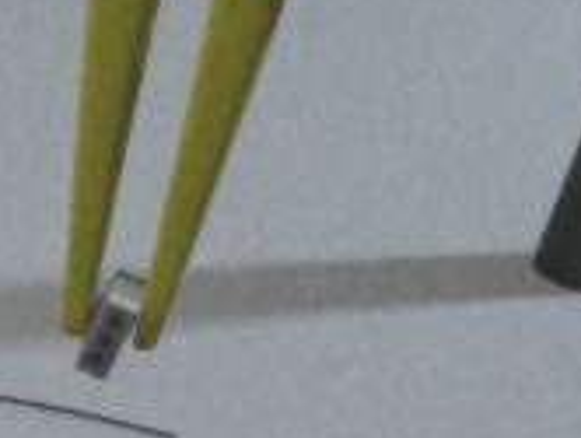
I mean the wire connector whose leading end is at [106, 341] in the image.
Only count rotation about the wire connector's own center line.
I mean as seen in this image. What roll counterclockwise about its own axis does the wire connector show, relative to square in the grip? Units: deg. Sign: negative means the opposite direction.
-14.1
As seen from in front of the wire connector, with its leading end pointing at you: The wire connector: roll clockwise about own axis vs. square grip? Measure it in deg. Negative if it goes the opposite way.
+14.1
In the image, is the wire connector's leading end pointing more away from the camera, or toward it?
Toward
